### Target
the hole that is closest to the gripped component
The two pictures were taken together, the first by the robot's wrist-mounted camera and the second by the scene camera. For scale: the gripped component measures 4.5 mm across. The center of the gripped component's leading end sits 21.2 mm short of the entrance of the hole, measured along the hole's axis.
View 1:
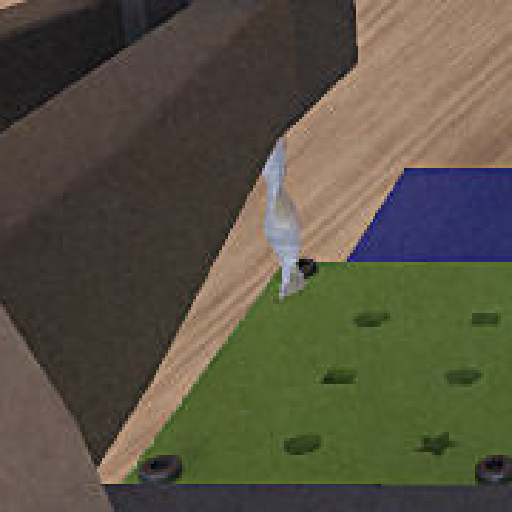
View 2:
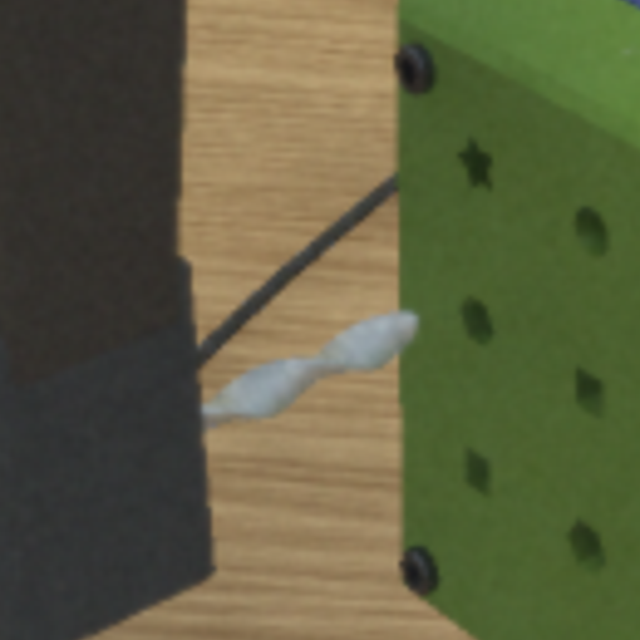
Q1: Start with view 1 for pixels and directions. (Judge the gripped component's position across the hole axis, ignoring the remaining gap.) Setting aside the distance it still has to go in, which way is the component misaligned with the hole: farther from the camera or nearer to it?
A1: Farther

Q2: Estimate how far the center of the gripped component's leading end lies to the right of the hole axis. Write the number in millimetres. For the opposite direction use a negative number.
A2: 1

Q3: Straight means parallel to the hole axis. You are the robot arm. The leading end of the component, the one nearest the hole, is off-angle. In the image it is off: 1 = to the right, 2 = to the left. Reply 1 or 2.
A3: 1

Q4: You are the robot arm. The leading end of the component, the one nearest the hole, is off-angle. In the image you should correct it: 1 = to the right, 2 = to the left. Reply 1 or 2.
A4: 2
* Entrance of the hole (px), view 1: (303, 444)
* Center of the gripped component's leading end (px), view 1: (292, 289)
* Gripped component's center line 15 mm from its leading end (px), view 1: (274, 181)
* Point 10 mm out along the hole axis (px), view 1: (296, 376)
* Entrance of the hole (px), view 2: (591, 232)
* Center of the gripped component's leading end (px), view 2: (406, 329)
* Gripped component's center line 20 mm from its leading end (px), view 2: (220, 411)
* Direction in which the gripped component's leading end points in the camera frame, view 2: [0.67, -0.22, 0.71]
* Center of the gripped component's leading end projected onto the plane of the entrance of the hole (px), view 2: (592, 255)
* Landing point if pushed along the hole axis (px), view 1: (307, 434)
